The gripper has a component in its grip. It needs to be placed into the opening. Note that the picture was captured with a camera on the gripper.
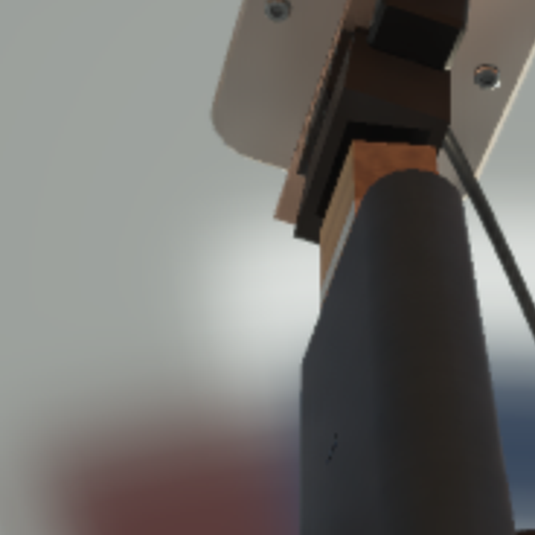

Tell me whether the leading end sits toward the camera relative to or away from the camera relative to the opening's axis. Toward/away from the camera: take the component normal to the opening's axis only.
toward
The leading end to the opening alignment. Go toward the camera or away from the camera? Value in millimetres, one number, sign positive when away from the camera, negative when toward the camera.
+4
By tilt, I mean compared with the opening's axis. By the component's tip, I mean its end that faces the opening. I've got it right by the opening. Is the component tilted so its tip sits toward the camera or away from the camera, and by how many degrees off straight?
Tip toward the camera, 6°
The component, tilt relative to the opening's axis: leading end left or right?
left
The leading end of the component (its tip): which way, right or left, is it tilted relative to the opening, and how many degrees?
Left, 5°
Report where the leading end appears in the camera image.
[373, 193]
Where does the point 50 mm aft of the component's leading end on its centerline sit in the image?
[391, 480]
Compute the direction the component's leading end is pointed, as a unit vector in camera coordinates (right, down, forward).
[-0.08, -0.59, 0.80]
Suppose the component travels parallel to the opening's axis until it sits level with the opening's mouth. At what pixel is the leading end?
[377, 154]
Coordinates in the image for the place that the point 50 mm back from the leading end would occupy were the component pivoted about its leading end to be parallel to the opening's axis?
[346, 435]
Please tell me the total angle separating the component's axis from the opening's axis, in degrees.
8 deg
